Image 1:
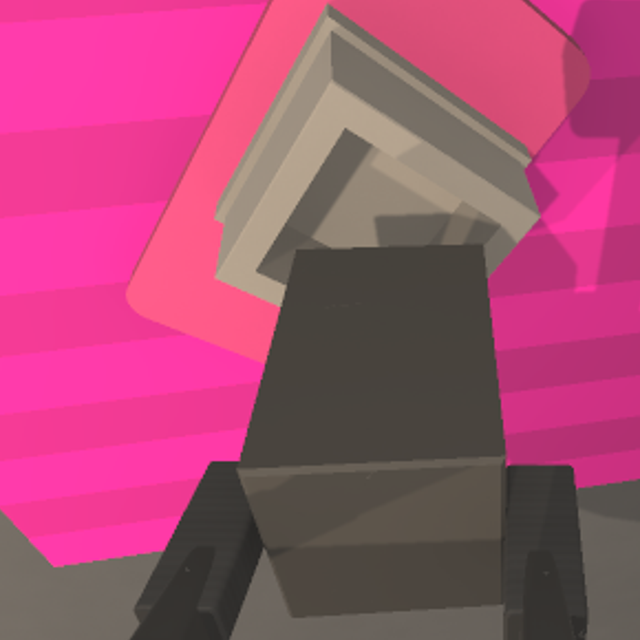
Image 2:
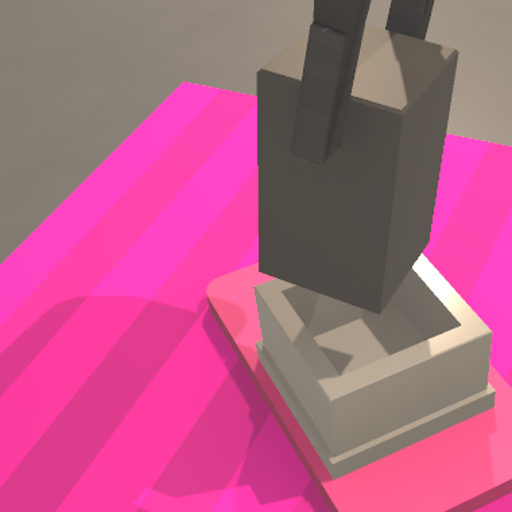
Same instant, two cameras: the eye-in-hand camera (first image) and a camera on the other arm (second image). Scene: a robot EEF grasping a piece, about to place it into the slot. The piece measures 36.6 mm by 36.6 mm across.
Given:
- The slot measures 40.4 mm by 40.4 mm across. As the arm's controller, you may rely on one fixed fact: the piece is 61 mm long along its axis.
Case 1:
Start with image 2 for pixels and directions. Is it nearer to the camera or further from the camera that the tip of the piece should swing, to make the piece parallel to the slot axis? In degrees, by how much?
further, 3 deg
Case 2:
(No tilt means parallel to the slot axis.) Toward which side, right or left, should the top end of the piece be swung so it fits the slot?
left
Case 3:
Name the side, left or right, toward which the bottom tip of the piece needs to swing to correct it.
right
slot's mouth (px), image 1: (379, 248)
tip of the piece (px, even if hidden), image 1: (399, 321)
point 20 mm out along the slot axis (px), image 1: (384, 302)
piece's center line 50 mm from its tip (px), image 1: (389, 496)
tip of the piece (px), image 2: (346, 258)
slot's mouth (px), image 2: (369, 307)
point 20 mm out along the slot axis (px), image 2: (367, 257)
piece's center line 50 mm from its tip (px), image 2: (358, 98)
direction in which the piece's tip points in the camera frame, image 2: [-0.08, 0.71, 0.70]
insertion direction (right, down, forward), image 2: [0.03, 0.67, 0.74]
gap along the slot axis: 20.1 mm
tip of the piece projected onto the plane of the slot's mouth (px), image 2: (349, 309)
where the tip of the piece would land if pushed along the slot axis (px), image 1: (393, 266)
